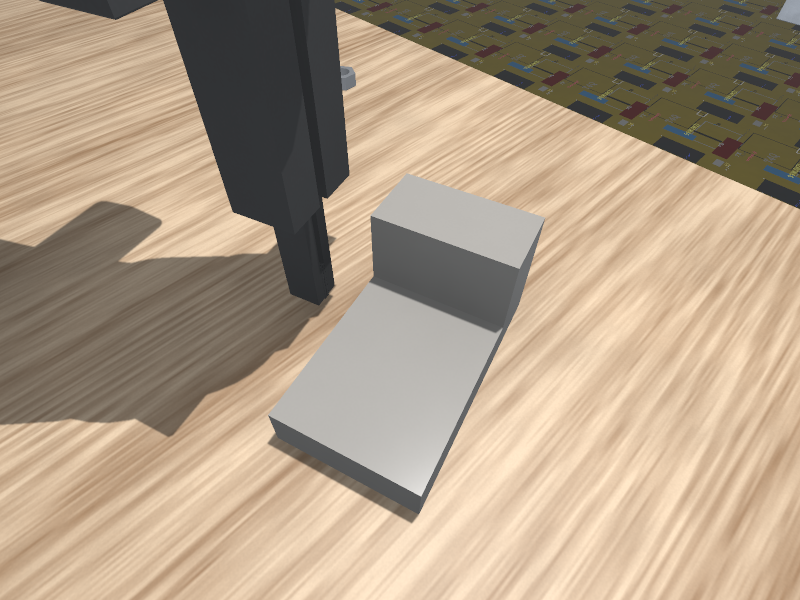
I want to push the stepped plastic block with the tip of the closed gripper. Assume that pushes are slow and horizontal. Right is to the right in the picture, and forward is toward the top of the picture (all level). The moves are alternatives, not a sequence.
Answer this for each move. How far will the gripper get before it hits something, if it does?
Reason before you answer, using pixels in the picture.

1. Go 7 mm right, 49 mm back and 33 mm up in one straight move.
Path of the gripper's tip: (313, 291) to (302, 342)
Height above the table: 5 mm to 39 mm
Nothing is in the way.
Answer: All the way

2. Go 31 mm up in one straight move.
Path of the gripper's tip: (313, 291) to (302, 237)
Height above the table: 5 mm to 36 mm
Nothing is in the way.
Answer: All the way
